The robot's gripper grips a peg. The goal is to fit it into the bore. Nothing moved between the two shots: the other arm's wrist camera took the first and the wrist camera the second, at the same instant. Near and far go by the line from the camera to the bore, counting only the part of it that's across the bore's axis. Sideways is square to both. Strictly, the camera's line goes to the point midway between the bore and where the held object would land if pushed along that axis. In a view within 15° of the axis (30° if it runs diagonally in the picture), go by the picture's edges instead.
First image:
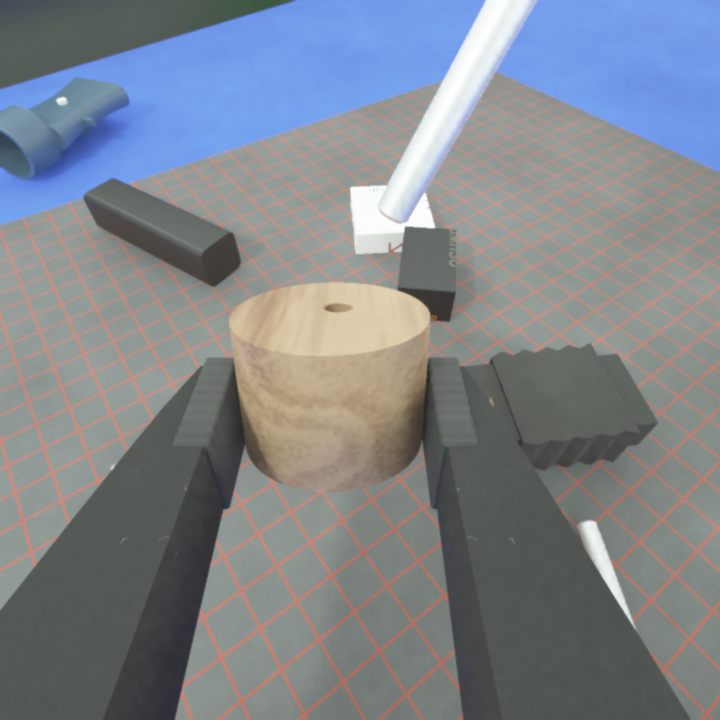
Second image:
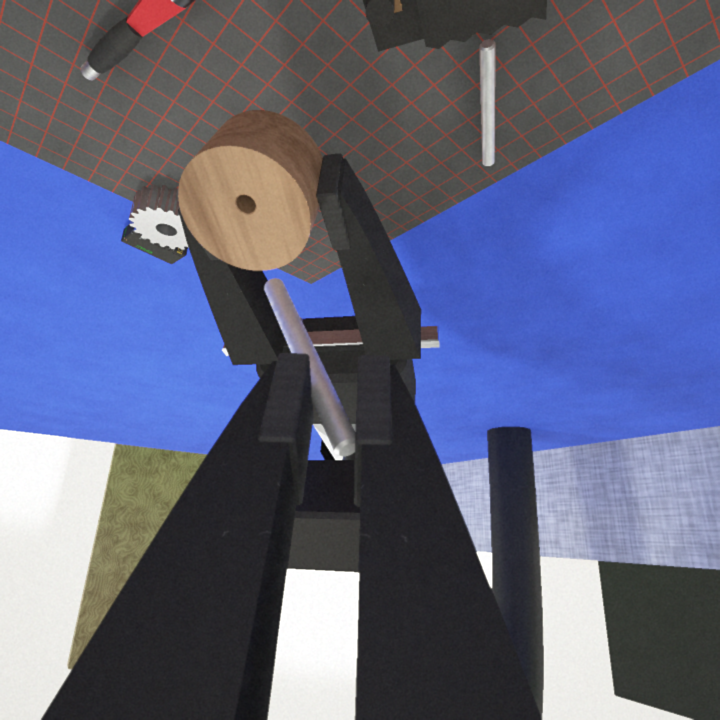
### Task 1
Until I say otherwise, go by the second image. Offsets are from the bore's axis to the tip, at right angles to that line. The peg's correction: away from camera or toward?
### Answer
Toward the camera.
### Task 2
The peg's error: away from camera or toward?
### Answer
Away from the camera.
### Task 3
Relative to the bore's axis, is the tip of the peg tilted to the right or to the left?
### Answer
left
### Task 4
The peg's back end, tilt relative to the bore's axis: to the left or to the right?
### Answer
right
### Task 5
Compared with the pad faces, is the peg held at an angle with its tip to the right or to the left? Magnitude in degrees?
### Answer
left, 24°
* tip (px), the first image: (390,217)
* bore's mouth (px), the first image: (338,306)
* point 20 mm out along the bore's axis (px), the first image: (335,197)
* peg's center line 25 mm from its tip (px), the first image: (492,34)
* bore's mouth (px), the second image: (245,204)
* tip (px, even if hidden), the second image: (273,285)
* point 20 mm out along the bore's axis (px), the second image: (222,243)
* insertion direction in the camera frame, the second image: [0.11, -0.71, 0.70]
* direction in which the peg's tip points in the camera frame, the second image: [-0.38, -0.68, 0.63]
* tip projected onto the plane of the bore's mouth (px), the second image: (289,246)
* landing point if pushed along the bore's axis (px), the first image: (387,335)
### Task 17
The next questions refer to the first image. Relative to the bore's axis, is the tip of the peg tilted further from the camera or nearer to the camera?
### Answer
further
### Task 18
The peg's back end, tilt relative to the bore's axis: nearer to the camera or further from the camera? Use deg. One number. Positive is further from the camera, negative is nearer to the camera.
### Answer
-7
